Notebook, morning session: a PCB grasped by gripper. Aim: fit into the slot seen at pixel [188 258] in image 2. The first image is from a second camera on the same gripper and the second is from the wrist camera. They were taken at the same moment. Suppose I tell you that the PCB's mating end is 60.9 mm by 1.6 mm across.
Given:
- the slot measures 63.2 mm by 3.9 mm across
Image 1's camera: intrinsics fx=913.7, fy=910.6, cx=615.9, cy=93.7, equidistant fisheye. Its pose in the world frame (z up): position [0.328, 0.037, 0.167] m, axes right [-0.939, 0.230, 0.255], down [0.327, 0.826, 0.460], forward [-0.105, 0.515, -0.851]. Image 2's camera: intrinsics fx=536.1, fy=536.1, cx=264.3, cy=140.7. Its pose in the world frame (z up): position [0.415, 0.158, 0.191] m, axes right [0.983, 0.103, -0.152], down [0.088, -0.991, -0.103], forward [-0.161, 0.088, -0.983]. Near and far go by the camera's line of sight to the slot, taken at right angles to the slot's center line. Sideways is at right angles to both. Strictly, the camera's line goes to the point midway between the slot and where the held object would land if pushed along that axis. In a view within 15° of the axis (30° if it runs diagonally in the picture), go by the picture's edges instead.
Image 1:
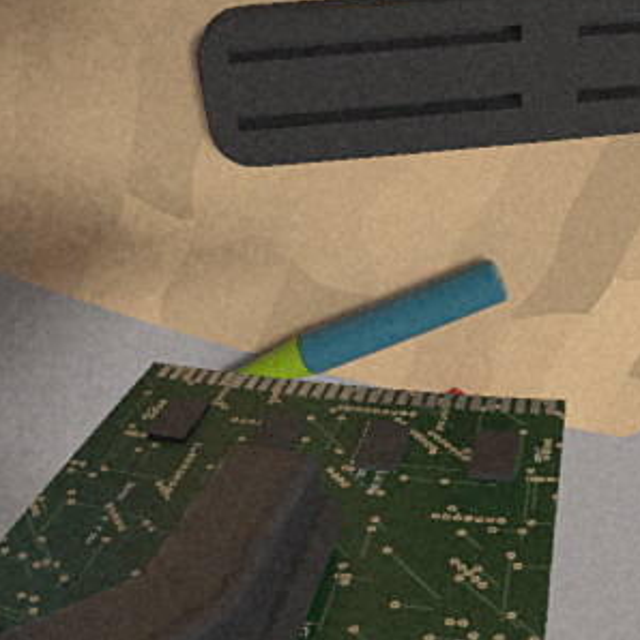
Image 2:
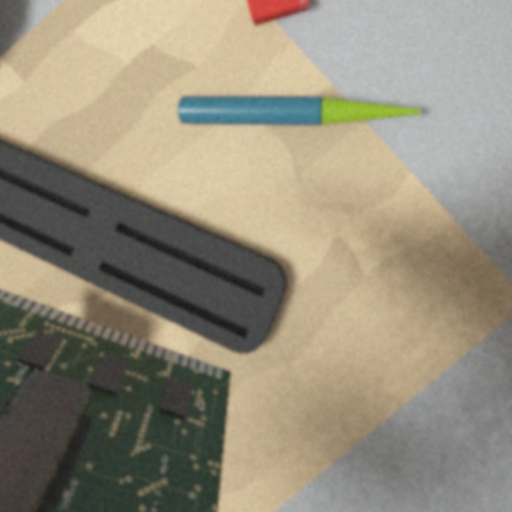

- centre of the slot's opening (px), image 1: [379, 112]
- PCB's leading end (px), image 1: [348, 389]
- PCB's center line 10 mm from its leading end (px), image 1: [328, 428]
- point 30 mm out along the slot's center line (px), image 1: [384, 187]
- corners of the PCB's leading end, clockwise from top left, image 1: [160, 362], [558, 398], [558, 408], [162, 371]
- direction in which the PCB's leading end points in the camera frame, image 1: [0.00, -0.23, 0.97]
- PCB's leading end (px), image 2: [102, 327]
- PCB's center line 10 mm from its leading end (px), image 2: [87, 355]
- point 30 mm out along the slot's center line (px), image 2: [161, 268]
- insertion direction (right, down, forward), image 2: [0.15, 0.10, 0.98]
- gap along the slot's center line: 85.0 mm
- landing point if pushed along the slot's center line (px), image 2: [203, 274]
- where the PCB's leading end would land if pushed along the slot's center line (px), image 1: [343, 103]

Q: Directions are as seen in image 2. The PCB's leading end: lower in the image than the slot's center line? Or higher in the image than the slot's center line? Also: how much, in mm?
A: 7.6 mm lower

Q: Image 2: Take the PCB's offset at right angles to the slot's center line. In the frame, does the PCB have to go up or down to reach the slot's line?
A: It has to go up in the frame.

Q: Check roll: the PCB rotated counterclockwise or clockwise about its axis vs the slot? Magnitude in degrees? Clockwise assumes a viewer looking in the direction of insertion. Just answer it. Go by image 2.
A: 1° clockwise

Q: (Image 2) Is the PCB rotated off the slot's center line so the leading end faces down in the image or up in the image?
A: up

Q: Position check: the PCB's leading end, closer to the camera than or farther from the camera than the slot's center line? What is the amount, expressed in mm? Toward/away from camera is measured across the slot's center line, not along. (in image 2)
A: 3.2 mm closer

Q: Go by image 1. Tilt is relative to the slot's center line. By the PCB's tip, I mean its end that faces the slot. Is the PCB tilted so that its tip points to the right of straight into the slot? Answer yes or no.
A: yes

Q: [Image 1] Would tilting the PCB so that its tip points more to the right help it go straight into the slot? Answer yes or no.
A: no
